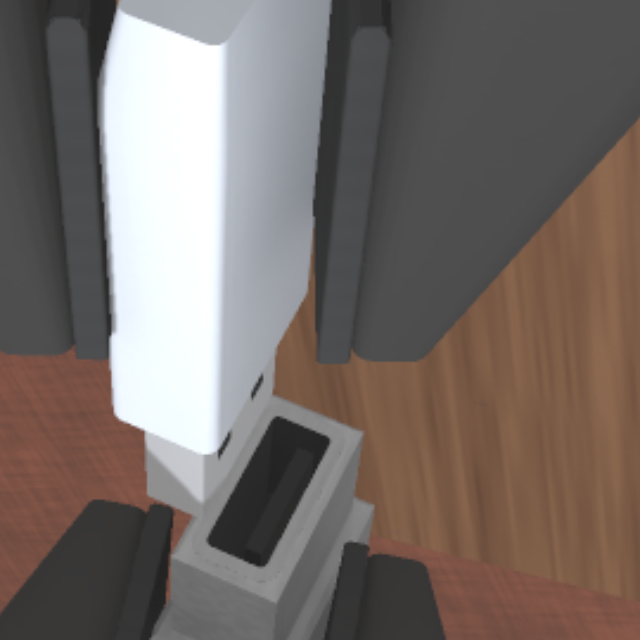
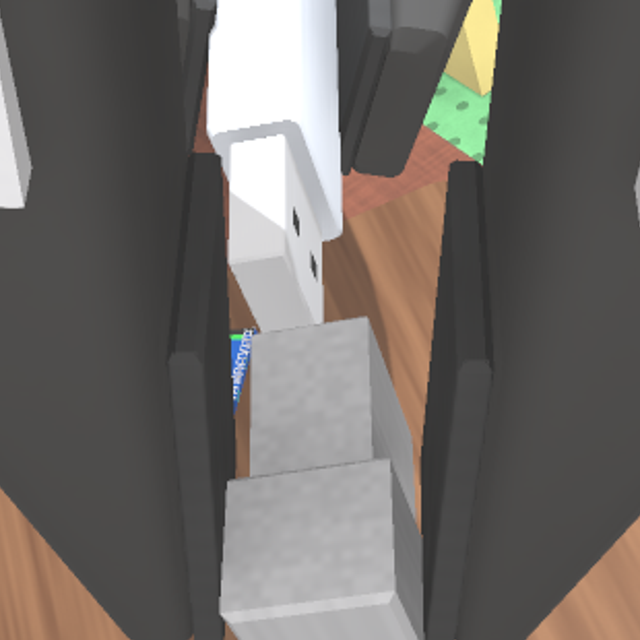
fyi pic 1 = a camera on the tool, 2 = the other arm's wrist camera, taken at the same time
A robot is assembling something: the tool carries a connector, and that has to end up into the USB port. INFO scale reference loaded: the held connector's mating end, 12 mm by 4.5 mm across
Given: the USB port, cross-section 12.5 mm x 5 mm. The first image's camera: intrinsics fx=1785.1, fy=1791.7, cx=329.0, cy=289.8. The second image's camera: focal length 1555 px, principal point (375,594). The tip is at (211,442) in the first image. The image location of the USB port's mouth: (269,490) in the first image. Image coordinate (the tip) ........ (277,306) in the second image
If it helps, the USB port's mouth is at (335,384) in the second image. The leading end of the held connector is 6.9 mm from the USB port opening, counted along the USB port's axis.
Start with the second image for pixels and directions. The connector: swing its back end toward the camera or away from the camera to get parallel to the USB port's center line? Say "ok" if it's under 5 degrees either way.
ok

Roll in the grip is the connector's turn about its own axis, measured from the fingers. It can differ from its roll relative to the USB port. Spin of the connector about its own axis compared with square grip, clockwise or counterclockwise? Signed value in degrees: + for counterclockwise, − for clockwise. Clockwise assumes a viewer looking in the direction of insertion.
-25

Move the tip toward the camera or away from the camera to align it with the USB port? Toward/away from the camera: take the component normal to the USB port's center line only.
Away

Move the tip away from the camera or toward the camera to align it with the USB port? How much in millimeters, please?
Away, 1 mm

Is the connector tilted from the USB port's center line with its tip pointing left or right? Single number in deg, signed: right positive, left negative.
0

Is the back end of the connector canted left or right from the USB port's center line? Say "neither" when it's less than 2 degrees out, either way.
neither
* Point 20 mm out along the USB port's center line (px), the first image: (280,343)
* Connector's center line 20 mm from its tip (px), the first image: (214,281)
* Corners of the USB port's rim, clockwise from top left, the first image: (274,414), (332,438), (264,570), (203,543)
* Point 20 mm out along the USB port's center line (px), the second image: (331,184)
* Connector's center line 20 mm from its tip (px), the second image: (277,115)
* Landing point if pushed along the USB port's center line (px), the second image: (277,378)
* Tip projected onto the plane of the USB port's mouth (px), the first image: (210,489)

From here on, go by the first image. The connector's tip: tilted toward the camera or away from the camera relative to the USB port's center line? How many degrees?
0 degrees
